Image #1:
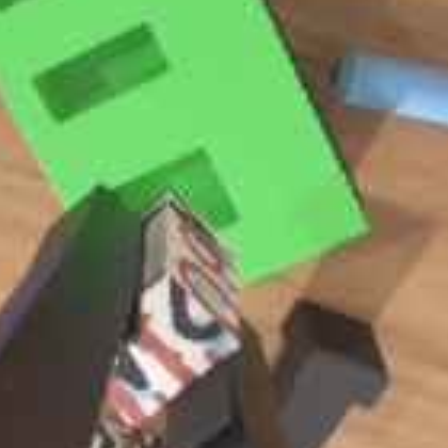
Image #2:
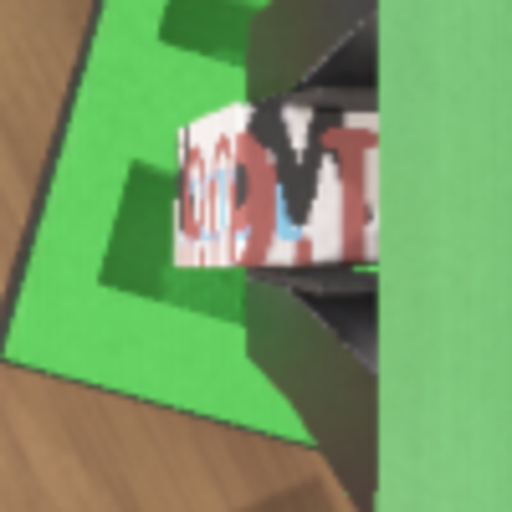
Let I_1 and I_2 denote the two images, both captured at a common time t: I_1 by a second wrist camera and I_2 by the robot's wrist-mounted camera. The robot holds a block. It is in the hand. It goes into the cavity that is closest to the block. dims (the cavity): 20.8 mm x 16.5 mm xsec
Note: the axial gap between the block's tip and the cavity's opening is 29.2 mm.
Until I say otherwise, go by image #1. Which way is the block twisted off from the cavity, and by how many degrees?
Counterclockwise, 16.1°
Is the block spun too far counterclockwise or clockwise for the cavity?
Counterclockwise
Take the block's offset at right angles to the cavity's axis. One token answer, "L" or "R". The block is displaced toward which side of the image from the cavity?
L
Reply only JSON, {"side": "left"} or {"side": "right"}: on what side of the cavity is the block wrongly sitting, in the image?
{"side": "left"}
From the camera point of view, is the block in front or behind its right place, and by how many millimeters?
In front, 4 mm
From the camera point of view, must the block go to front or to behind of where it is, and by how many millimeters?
To behind, 4 mm
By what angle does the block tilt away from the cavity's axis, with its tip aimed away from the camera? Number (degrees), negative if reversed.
-0.1
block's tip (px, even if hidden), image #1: [156, 254]
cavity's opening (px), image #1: [171, 207]
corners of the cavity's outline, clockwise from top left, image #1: [101, 192], [203, 145], [241, 221], [142, 265]
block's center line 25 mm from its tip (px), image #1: [150, 334]
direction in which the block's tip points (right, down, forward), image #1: [0.02, -0.35, 0.94]
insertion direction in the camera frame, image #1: [0.02, -0.34, 0.94]
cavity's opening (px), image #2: [192, 243]
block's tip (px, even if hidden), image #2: [260, 199]
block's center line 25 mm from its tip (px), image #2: [324, 187]
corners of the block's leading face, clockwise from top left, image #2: [180, 137], [337, 139], [338, 260], [180, 260]
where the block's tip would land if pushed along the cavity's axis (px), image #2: [204, 210]
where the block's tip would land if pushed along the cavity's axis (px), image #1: [162, 186]
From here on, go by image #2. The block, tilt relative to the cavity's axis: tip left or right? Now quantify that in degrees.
right, 0.1°
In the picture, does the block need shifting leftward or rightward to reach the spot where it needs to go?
It needs shifting leftward.
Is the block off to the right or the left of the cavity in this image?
The right
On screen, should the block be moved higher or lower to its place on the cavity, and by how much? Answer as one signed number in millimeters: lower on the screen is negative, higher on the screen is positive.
-4 mm
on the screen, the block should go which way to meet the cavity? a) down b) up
a
